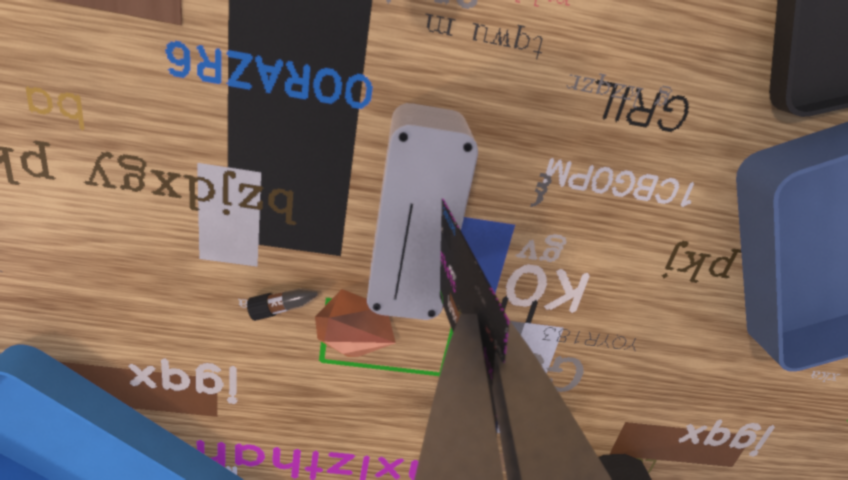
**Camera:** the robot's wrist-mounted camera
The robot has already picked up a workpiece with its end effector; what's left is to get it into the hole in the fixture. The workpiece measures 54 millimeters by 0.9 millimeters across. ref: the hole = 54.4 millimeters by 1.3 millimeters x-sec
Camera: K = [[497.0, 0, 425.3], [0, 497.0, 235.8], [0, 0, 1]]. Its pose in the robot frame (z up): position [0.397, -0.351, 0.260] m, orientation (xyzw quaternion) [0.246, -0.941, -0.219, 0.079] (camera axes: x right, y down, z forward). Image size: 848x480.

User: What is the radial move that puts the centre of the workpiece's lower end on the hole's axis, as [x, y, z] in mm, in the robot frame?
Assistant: [12.3, 14.8, 0.0]
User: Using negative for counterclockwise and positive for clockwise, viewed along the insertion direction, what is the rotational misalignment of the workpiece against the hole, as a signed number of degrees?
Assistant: -10°
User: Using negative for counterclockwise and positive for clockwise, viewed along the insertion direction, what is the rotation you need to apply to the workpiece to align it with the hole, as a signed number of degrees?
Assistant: +10°
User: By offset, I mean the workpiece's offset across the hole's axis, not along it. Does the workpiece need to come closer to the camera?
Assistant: No.
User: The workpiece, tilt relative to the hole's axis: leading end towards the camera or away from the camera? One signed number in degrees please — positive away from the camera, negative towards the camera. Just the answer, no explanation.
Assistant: -3
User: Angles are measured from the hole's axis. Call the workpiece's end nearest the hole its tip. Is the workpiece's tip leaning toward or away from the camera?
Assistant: It's leaning toward the camera.
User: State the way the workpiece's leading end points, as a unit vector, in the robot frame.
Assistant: [0.16, 0.04, -0.99]
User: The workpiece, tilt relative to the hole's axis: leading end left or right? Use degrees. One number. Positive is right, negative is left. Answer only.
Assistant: -9
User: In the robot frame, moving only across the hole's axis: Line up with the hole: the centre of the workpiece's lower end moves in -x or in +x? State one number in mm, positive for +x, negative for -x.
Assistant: +12.3
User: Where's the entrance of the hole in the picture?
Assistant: x=403, y=254
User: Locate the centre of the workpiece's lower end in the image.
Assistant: x=441, y=250
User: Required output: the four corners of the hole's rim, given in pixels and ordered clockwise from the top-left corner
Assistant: x=410, y=205, x=413, y=206, x=396, y=298, x=394, y=298
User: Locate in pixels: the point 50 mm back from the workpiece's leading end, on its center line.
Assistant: x=470, y=316
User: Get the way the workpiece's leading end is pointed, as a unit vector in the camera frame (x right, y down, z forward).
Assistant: [-0.20, -0.49, 0.85]
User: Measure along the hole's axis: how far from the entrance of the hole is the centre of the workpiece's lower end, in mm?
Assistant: 9.1 mm
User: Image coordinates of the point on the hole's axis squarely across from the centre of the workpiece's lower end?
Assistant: x=403, y=263
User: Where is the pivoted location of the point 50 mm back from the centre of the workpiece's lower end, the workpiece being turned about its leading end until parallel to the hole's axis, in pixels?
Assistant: x=450, y=313
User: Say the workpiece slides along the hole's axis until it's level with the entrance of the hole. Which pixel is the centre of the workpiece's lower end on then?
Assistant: x=440, y=241
